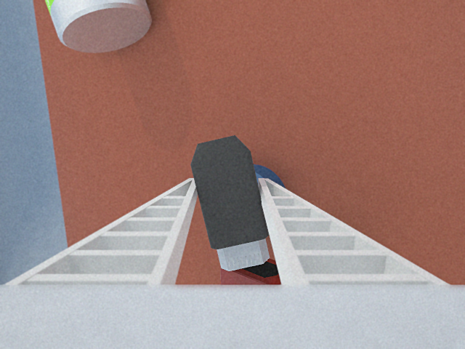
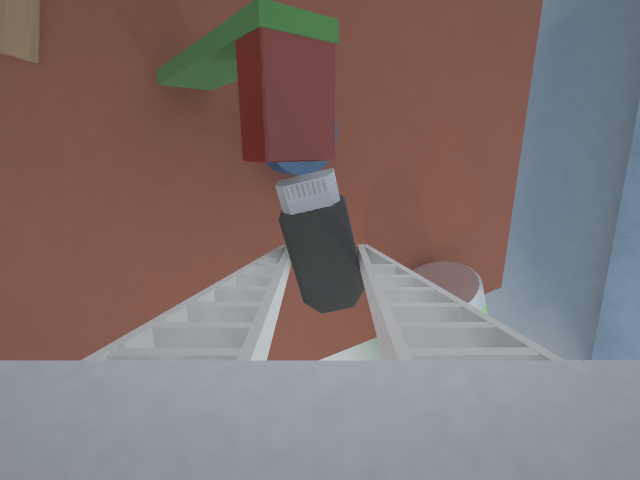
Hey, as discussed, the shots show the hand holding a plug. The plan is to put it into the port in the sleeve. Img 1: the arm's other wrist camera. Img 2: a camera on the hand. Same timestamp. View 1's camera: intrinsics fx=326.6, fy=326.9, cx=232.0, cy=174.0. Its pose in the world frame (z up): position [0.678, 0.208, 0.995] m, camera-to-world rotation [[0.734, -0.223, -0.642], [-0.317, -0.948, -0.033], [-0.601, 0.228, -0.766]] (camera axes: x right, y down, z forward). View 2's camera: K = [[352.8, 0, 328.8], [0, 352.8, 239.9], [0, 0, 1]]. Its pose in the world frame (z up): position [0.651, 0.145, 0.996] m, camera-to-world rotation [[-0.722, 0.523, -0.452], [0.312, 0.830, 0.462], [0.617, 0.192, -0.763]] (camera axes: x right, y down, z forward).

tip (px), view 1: (245, 262)
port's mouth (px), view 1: (257, 265)
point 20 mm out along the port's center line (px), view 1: (257, 215)
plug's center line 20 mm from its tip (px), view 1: (232, 207)
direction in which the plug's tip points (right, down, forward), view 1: [0.22, 0.97, 0.12]
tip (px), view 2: (304, 177)
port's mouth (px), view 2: (289, 161)
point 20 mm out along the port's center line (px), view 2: (292, 227)
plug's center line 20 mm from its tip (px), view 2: (320, 240)
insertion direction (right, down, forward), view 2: [-0.01, -0.97, -0.25]
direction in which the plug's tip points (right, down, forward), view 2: [-0.22, -0.89, -0.40]
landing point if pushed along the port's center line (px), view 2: (304, 161)
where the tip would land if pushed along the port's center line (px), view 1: (245, 273)

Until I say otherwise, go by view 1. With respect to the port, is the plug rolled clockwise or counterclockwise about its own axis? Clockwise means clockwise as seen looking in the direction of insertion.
counterclockwise

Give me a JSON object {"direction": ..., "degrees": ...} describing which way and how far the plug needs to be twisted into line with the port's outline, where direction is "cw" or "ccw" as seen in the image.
{"direction": "cw", "degrees": 37.7}

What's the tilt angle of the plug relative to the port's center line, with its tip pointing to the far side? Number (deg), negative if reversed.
-8.5

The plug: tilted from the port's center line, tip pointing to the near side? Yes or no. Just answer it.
yes

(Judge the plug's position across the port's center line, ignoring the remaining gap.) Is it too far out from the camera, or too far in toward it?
Too far in toward the camera, 5 mm.

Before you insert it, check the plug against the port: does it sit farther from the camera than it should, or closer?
Closer

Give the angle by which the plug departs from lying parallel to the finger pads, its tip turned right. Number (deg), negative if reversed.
13.2

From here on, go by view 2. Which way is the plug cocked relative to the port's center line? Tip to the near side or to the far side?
near side
